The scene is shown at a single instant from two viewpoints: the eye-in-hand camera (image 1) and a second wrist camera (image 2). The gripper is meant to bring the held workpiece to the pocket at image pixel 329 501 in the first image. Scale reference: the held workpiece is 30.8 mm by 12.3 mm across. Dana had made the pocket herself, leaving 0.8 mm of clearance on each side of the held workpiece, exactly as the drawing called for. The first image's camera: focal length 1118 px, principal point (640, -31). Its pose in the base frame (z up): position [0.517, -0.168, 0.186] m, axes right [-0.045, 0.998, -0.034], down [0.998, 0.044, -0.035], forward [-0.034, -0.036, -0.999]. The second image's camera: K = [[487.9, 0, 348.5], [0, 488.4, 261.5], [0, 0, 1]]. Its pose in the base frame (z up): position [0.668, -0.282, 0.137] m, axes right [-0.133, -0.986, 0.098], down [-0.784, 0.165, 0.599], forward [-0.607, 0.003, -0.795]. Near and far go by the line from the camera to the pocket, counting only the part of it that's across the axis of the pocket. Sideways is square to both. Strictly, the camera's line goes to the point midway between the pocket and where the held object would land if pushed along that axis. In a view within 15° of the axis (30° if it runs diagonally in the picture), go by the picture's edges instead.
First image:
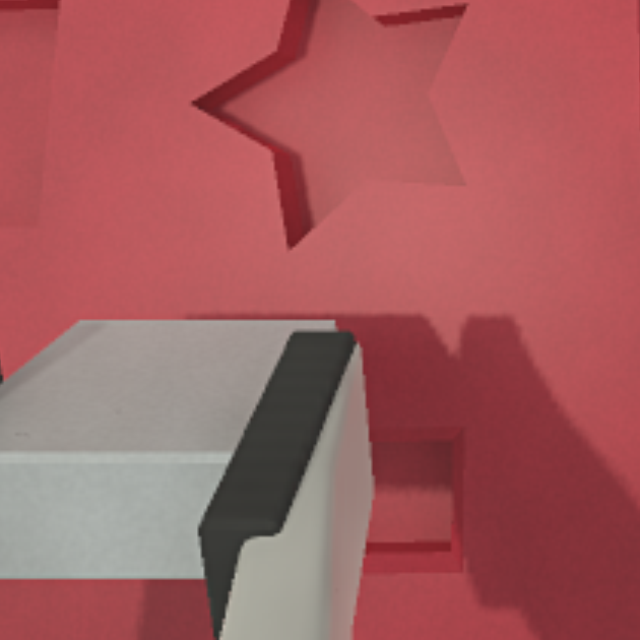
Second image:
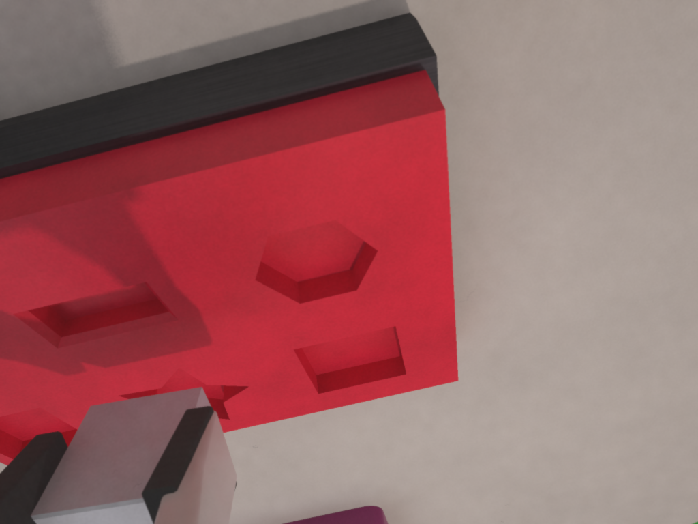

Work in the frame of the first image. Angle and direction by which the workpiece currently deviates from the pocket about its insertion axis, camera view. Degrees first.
2° clockwise

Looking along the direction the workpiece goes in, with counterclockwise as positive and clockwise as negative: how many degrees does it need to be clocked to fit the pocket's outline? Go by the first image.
2°

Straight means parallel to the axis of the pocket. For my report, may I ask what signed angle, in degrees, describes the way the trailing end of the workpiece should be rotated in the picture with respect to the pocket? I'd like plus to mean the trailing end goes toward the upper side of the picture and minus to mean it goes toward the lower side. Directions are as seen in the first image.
+18°

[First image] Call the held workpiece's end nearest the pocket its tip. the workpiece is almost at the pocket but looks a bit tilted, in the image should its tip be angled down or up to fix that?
its tip should be angled down.

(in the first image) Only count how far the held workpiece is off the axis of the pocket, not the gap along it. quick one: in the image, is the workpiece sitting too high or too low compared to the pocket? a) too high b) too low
a

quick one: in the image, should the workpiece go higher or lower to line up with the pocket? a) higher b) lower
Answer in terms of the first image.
b

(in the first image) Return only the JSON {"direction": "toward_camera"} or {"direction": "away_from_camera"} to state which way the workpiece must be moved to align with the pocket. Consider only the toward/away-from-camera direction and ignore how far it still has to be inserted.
{"direction": "toward_camera"}

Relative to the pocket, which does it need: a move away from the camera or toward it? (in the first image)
toward
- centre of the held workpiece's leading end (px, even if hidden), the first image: (211, 367)
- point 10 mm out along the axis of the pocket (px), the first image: (304, 519)
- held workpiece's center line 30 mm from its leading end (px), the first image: (90, 508)
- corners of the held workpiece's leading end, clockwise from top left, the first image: (87, 323), (332, 323), (334, 411), (91, 411)
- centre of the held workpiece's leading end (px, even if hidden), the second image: (155, 410)
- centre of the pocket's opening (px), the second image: (99, 317)
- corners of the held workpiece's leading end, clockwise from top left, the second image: (94, 405), (200, 387), (214, 415), (112, 432)
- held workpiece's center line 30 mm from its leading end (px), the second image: (114, 515)
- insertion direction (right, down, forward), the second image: [-0.14, -0.74, 0.65]
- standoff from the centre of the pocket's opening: 21 mm
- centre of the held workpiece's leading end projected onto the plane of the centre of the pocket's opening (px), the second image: (163, 345)
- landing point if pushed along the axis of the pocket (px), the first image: (272, 352)
